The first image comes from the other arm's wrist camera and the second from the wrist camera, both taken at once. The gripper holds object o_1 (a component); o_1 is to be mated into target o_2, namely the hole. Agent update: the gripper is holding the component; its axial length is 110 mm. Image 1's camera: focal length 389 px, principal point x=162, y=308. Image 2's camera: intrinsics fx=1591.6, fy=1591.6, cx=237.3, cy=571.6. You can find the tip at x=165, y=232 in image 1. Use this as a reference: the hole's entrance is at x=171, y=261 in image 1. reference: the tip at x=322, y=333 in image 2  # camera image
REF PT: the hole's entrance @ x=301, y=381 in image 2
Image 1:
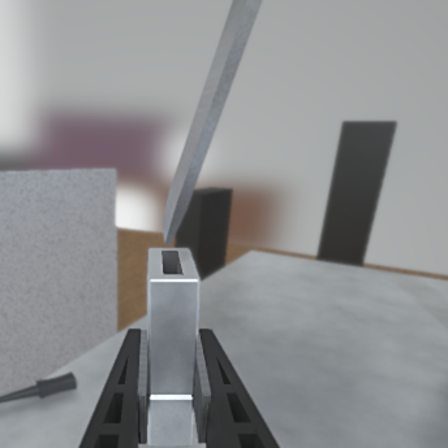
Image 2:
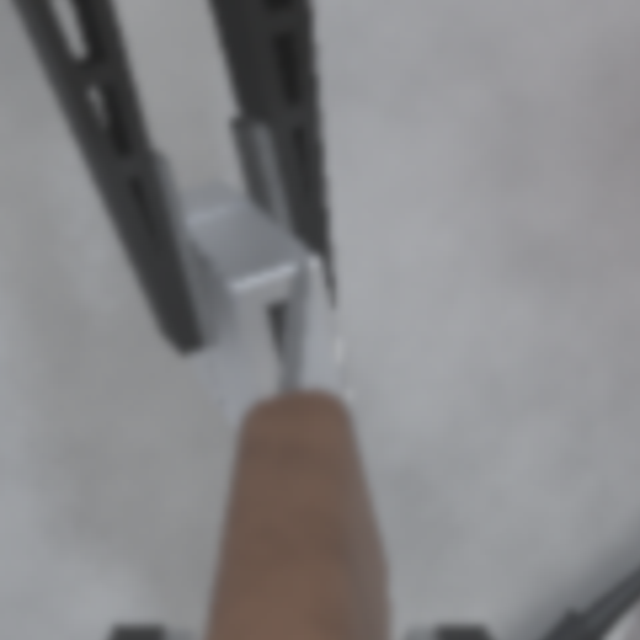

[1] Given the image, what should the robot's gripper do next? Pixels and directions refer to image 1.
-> Swing the component's rear end 18° left and 4° to the far side, pivoting on its tip. Move the component 1.5 mm right and 9.3 mm to the far side. Then slide it straight in.
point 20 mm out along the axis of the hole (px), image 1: x=172, y=180
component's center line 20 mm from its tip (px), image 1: x=197, y=141
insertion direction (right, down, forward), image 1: [-0.01, 0.92, 0.38]
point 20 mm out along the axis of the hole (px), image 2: x=350, y=437
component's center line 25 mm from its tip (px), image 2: x=319, y=405
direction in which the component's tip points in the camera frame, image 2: [0.06, -0.44, 0.90]
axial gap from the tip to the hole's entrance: 9.5 mm
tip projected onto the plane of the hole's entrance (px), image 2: x=299, y=311
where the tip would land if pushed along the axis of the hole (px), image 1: x=165, y=272
